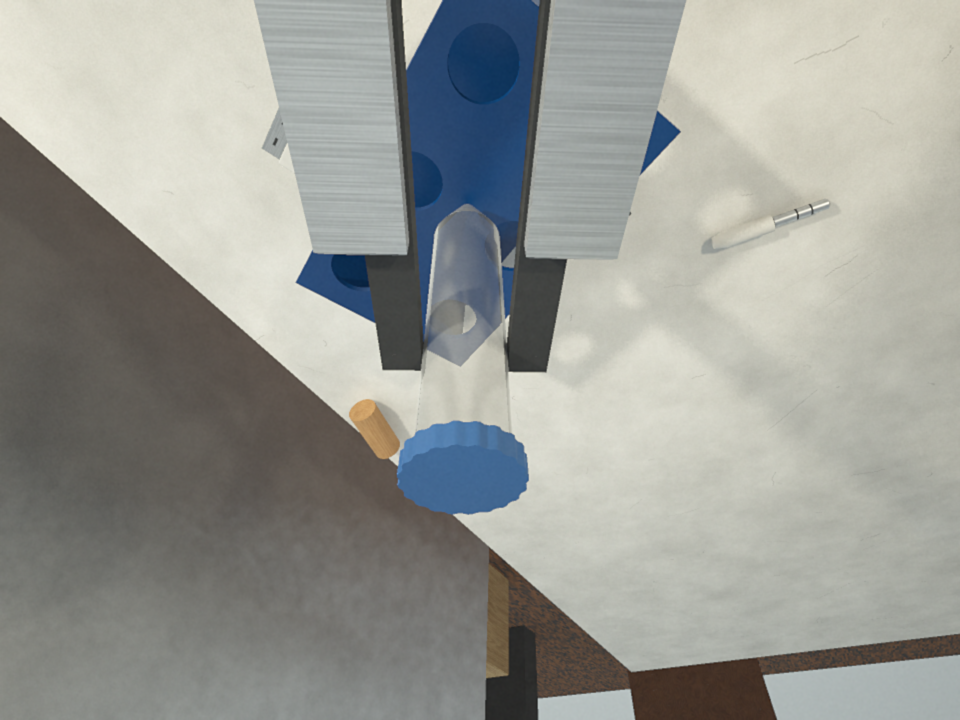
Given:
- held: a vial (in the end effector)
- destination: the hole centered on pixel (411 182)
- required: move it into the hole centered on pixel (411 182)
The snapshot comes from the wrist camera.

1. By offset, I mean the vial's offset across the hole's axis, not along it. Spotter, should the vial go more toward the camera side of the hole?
Yes
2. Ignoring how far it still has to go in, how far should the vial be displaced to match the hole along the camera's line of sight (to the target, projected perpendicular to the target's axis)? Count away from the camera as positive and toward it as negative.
-3.9 mm
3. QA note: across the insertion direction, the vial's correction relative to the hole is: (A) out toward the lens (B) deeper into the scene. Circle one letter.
A
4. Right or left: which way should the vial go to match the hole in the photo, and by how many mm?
Left, 26.9 mm
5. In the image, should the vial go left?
Yes
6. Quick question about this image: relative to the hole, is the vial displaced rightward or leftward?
It's displaced rightward.
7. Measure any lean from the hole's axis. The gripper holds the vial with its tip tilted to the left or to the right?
The tip is tilted to the left.
